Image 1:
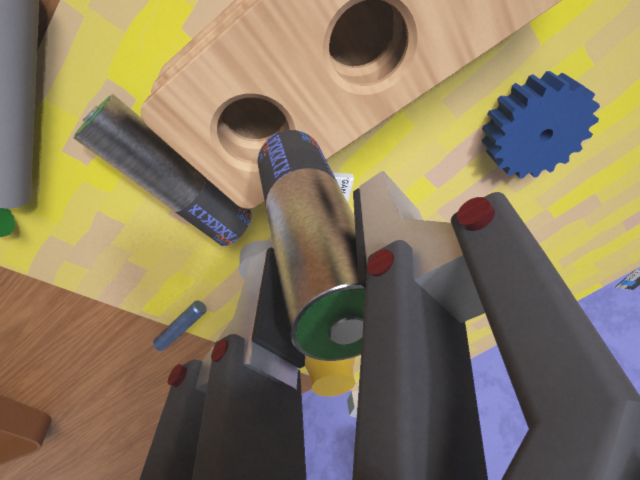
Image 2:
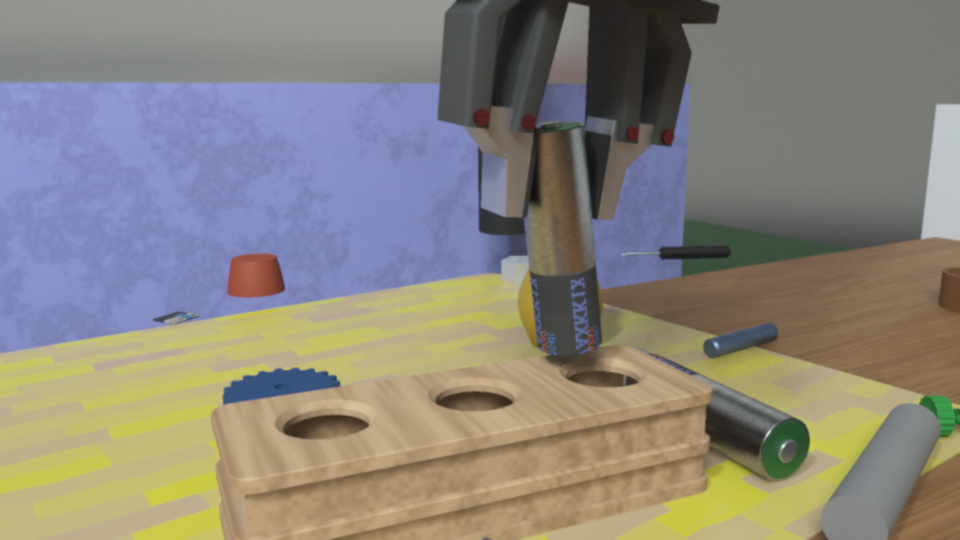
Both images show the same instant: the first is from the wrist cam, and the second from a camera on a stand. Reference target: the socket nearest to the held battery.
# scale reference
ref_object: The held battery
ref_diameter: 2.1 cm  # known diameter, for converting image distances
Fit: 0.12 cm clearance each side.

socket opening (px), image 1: x=253, y=135
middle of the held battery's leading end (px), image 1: x=290, y=160
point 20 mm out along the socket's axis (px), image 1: x=253, y=168
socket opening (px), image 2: x=602, y=371
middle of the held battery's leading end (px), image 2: x=569, y=343
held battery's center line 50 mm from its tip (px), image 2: x=555, y=192
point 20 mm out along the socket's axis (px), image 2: x=604, y=310
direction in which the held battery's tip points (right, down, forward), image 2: [0.12, 0.95, 0.28]
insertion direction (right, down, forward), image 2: [0.01, 0.98, 0.21]
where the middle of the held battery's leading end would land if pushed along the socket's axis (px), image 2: x=569, y=363
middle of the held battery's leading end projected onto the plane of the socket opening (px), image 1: x=288, y=150
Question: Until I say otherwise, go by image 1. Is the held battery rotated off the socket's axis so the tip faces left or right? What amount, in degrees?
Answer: left, 5 degrees
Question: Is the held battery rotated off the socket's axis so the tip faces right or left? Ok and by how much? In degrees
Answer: left, 5 degrees
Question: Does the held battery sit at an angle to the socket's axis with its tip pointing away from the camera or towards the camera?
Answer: away
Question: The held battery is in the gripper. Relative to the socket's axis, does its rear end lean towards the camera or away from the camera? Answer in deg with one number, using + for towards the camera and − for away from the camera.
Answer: 5
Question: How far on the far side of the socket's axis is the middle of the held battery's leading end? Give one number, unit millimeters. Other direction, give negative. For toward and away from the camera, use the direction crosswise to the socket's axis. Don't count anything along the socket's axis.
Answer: 6
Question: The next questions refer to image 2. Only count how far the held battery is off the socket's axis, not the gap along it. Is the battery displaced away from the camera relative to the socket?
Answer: Yes
